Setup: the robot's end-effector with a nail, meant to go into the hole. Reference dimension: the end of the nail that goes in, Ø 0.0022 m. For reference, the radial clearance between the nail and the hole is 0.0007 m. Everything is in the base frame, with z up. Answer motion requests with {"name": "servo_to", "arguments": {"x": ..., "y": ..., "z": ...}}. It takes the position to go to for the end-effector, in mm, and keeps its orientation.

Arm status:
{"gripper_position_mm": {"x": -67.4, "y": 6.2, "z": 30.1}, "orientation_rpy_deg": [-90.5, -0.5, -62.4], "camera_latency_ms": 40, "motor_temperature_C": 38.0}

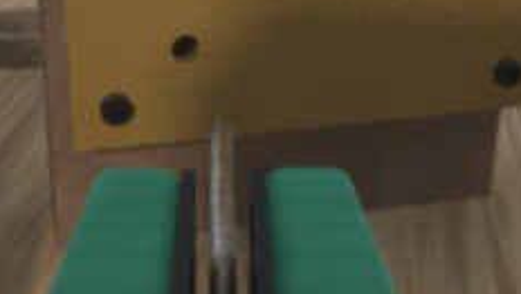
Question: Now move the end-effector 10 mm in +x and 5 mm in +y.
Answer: {"name": "servo_to", "arguments": {"x": -57.4, "y": 11.2, "z": 30.1}}

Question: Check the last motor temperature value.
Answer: 38.0 C
